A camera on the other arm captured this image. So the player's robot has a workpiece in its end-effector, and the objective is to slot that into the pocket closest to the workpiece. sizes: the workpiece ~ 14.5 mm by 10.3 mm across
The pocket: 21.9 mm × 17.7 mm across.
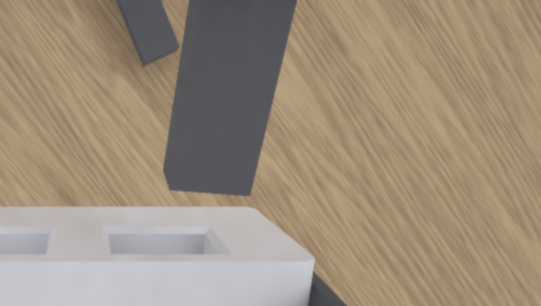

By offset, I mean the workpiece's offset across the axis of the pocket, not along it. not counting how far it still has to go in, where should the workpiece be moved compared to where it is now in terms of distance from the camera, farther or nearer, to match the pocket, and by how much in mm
farther, 9 mm

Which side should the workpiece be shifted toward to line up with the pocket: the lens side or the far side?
the far side

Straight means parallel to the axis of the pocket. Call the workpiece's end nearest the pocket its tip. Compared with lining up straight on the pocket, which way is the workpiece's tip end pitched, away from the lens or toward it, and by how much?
Away from the lens, 10°

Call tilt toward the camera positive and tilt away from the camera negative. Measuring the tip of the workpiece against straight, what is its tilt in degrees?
-10°

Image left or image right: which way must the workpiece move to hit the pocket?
Image left

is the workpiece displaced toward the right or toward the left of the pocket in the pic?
toward the right

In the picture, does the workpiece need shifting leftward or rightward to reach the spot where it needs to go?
It needs shifting leftward.

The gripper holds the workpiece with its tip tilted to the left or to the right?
The tip is tilted to the left.

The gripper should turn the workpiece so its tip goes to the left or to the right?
So the tip goes to the right.

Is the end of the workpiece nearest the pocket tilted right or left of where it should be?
left
